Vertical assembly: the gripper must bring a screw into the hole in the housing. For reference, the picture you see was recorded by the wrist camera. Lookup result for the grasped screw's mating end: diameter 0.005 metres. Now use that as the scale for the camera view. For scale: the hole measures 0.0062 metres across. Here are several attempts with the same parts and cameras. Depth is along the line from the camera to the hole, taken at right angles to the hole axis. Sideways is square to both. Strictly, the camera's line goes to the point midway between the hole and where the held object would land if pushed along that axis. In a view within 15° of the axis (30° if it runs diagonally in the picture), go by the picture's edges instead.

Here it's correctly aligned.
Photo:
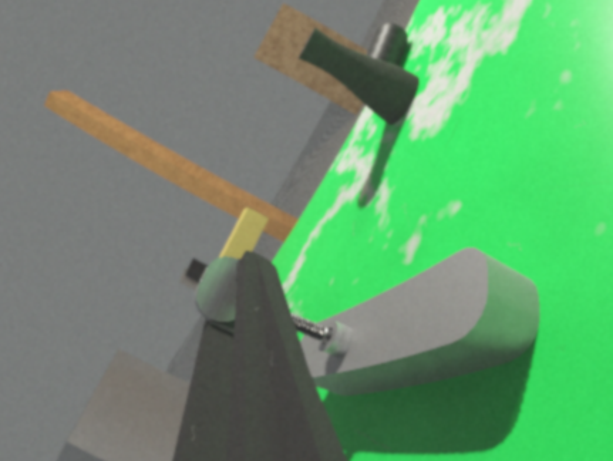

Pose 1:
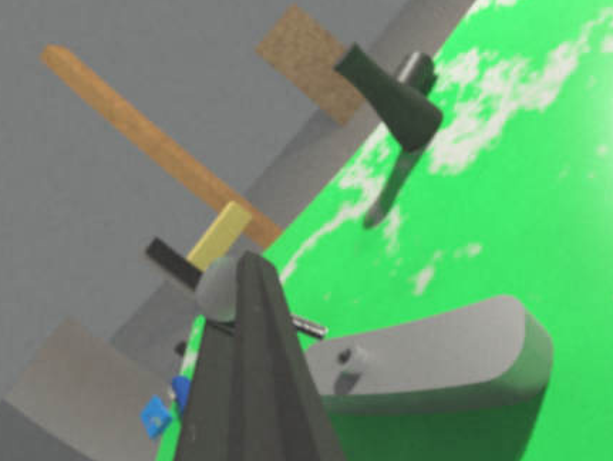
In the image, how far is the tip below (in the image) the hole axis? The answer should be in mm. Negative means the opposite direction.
-3
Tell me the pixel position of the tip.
(322, 334)
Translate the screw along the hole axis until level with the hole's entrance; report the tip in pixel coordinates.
(344, 348)

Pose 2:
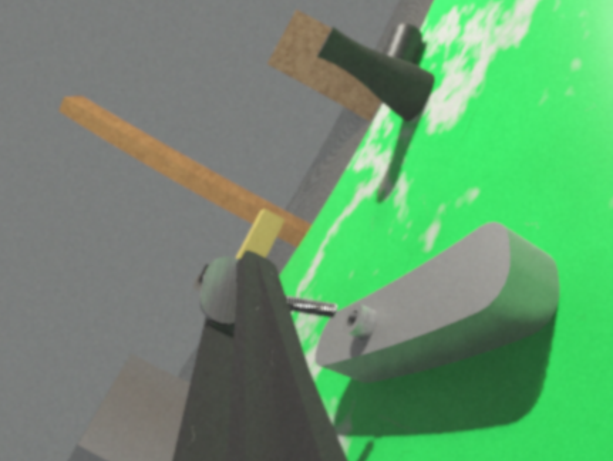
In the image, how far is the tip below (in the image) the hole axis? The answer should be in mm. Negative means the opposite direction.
0
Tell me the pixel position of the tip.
(333, 310)
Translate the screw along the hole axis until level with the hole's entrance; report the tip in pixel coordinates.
(351, 318)

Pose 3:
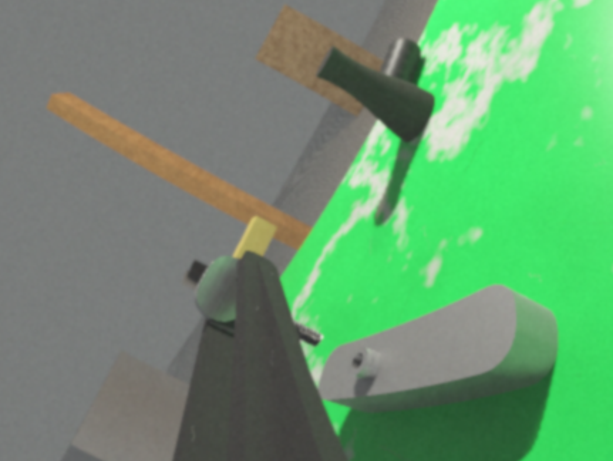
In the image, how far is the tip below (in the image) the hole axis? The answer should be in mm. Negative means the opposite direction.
-2
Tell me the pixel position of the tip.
(317, 340)
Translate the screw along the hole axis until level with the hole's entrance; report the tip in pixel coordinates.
(360, 357)

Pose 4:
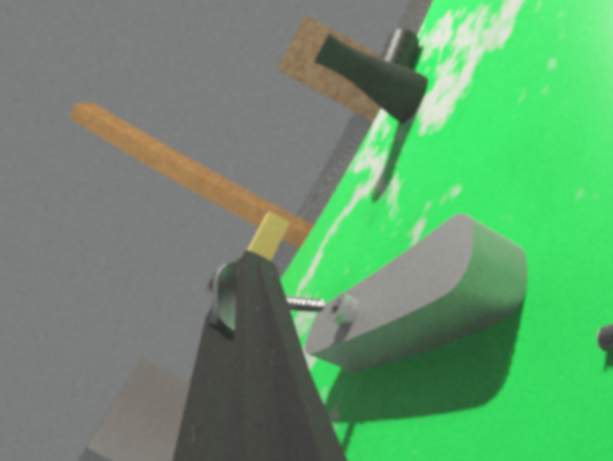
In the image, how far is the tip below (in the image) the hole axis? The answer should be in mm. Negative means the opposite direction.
2
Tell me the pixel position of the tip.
(319, 305)
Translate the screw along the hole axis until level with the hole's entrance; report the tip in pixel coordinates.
(330, 310)

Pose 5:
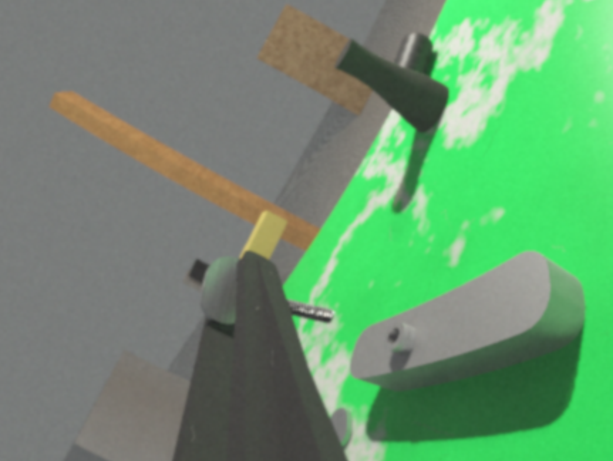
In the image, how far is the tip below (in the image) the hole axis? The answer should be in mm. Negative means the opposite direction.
2
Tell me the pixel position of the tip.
(330, 316)
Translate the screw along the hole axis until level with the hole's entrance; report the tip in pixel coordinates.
(390, 340)

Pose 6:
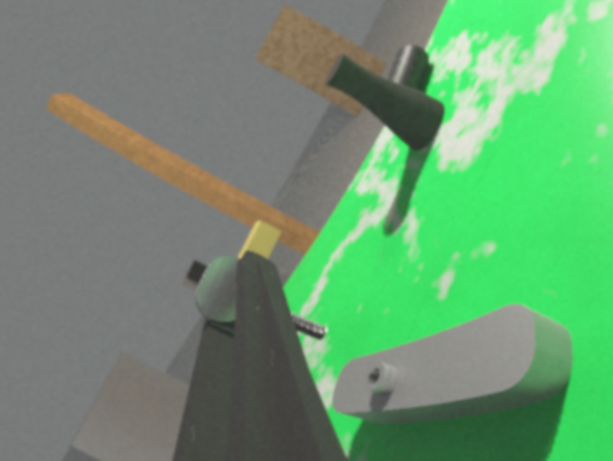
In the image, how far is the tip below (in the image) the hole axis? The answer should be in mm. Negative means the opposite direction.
-7
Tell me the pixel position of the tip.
(322, 333)
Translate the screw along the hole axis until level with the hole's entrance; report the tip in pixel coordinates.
(382, 356)
